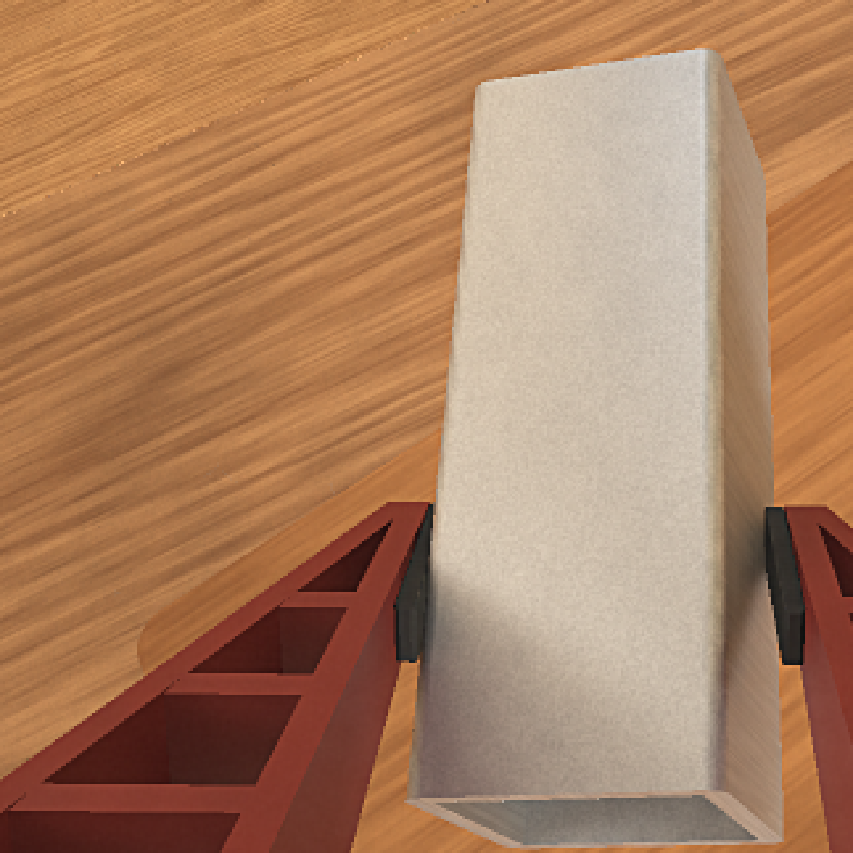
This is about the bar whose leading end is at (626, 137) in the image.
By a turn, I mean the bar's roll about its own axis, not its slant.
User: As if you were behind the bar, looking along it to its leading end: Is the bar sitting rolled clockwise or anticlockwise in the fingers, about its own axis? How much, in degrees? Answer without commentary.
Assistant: anticlockwise, 15°
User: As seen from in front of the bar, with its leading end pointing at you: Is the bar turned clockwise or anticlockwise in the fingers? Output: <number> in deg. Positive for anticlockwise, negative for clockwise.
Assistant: -15
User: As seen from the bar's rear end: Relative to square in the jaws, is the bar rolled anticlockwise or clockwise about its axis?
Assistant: anticlockwise
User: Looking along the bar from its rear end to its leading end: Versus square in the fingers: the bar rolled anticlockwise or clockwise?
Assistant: anticlockwise
